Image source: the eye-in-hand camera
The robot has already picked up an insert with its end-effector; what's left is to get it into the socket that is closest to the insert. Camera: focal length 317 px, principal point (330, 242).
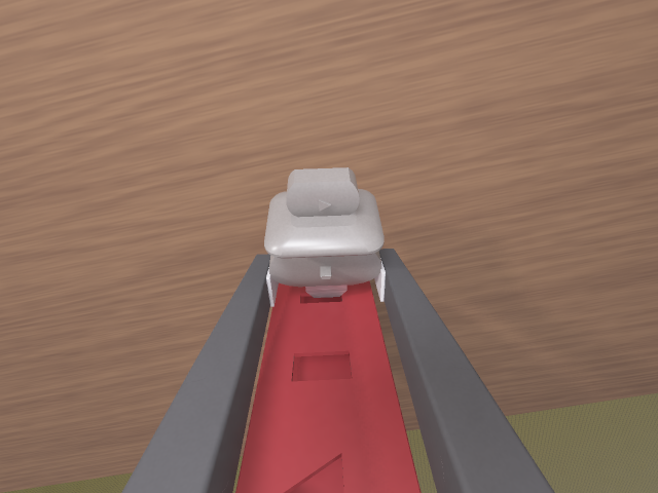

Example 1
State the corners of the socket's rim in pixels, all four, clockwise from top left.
(300, 293), (341, 291), (342, 301), (299, 303)

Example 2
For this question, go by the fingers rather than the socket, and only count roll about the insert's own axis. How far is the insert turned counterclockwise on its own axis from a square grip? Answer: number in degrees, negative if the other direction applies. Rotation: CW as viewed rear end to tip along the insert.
-0.1

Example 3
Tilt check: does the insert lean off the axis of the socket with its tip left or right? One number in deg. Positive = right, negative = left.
0.0

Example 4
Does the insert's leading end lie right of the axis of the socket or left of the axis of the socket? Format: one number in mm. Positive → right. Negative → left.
2.5

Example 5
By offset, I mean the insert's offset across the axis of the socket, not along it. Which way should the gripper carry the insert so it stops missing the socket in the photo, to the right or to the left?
It should carry it to the left.

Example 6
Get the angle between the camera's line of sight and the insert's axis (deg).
34.5°

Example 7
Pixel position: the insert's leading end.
(326, 293)

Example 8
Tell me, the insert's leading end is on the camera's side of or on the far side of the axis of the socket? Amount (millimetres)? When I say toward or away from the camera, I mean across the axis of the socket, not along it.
Far side, 0.9 mm

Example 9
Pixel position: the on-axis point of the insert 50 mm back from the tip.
(323, 205)

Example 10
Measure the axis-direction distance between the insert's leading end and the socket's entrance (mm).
1.2 mm

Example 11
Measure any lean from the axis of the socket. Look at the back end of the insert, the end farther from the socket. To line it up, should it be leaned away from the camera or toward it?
Away

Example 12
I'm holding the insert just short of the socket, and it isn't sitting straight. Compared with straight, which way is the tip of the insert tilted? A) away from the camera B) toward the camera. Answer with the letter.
A

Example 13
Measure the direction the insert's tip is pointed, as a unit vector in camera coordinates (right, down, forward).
[0.02, 0.69, 0.72]

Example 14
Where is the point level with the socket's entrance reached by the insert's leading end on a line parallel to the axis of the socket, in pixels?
(326, 295)

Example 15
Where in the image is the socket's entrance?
(321, 297)
